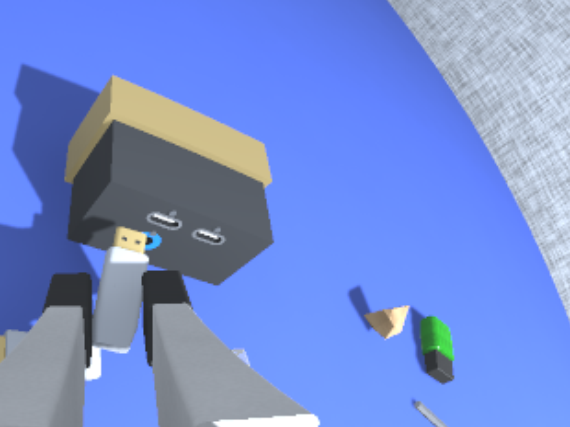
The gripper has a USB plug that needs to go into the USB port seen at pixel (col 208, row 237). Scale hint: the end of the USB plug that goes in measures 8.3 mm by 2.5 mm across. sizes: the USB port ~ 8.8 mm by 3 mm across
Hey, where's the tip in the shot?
(131, 231)
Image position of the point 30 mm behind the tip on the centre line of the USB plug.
(112, 338)
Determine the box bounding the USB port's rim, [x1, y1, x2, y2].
[195, 231, 221, 242]
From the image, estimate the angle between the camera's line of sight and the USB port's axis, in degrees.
54°
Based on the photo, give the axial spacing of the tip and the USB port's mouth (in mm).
6.9 mm
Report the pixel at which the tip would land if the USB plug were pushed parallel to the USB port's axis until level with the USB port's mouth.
(132, 211)
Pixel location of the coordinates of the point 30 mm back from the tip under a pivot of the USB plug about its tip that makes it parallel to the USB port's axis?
(130, 334)
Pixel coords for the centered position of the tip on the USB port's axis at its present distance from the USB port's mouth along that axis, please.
(210, 256)
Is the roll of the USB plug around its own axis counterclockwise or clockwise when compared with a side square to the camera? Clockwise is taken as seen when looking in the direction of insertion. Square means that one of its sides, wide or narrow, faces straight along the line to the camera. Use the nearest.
clockwise
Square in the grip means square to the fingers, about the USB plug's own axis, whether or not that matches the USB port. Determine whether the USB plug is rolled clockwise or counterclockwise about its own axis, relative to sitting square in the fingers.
clockwise
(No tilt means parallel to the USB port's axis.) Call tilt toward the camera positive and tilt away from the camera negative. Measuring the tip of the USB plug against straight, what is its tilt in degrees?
+6°
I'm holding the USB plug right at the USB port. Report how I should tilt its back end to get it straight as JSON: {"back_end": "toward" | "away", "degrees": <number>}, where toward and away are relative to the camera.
{"back_end": "toward", "degrees": 6}
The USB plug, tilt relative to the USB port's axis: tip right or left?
right
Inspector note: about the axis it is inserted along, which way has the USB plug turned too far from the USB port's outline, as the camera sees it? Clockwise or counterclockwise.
counterclockwise
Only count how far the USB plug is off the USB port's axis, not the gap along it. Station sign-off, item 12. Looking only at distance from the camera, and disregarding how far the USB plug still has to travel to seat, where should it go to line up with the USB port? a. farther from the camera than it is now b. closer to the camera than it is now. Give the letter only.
a
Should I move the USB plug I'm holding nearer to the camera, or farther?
I should move it farther.
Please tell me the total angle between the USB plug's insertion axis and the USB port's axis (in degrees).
11°
